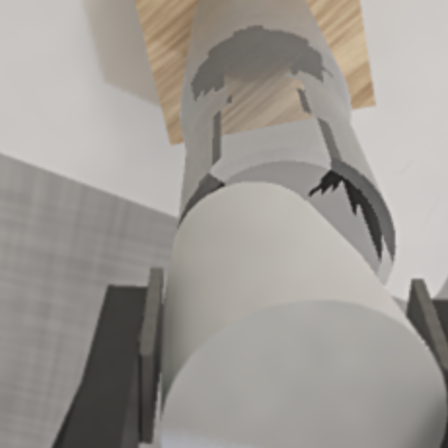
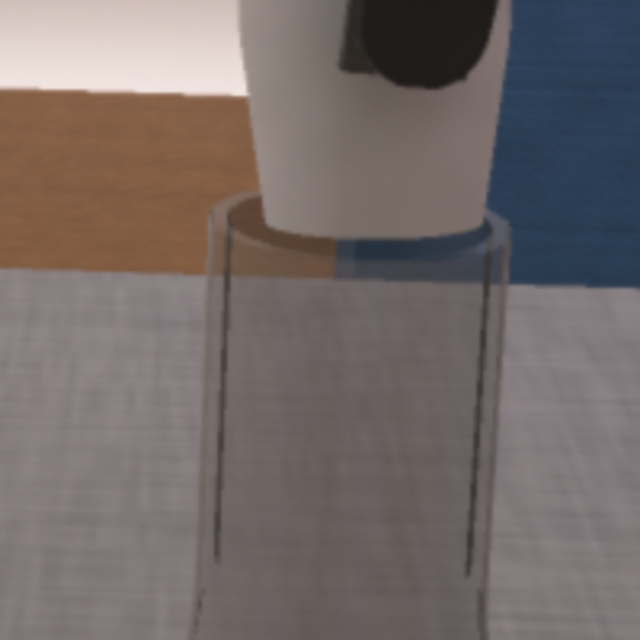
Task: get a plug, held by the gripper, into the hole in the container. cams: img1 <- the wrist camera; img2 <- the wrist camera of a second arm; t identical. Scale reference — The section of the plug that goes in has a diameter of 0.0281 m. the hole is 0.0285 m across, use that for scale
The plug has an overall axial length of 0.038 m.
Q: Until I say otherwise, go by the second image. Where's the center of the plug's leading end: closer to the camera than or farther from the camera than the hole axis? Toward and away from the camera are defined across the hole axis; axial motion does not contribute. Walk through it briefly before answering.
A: The second image: leading end at (373, 221), hole at (359, 221)
The first image: leading end at (250, 253), hole at (284, 250)
Let g be the gap along the axis, d the offset away from the second image's camera, and s the offset to the right in the second image
s ≈ 1.5 mm
In the second image it looks 0.1 mm out along the axis: 0.96 g + 0.26 d = 0.1
In the first image it looks -5.1 mm across the axis (right is positive): 0.89 d - 0.46 s = -5.1
Solving: g = 1.4 mm, d = -5.0 mm
Answer: Closer

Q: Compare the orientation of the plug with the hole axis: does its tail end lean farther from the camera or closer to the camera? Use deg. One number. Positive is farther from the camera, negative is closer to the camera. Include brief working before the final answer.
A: Leading end at (373, 221)
10 mm back along its center line: (373, 126)
If it were straight, that would be at (378, 128)
The difference has a component of 2.4 px farther from the camera
At about 2.2 px/mm, that's 2.4 / 2.2 = 1.1 mm
Its tail end leans asin(1.1 / 10) = 6° that way, so its leading end points closer to the camera
Answer: 6

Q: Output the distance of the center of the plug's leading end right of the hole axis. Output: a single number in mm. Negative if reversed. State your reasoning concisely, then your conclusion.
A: Leading end at (373, 221), hole at (359, 221)
Gap along the axis ≈ 1.5 mm
Pushed straight in, it lands at (373, 234)
Its miss has a component of 14.1 px right
Scale that way ≈ 9.43 px/mm
Offset = 14.1 / 9.43 = 1.5 mm
Answer: 1.5
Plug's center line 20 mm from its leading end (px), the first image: (274, 329)
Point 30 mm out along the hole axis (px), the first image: (303, 375)
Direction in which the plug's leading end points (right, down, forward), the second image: [0.01, 0.99, 0.12]
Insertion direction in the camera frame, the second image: [-0.04, 0.97, 0.23]
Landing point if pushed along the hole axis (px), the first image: (249, 249)
